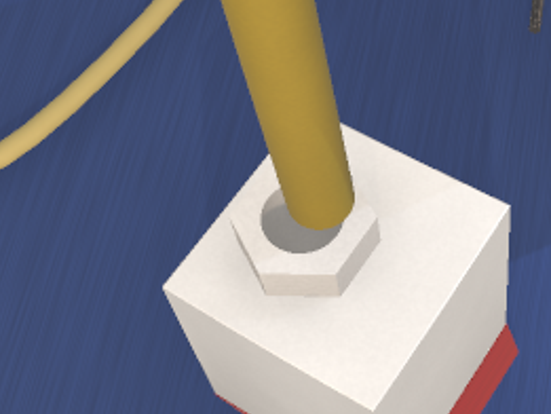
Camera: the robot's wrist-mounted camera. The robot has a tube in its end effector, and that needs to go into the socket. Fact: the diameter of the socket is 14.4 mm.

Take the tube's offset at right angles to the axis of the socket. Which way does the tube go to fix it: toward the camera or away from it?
Toward the camera, 1 mm.
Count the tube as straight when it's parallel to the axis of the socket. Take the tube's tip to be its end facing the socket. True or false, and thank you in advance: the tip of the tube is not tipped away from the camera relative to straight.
False
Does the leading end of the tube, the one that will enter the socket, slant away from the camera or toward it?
away
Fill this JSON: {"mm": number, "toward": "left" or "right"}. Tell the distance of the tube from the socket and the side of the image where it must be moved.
{"mm": 4, "toward": "left"}
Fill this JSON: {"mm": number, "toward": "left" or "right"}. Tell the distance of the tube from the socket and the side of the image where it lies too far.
{"mm": 4, "toward": "right"}
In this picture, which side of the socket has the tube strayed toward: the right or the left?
It has strayed toward the right.
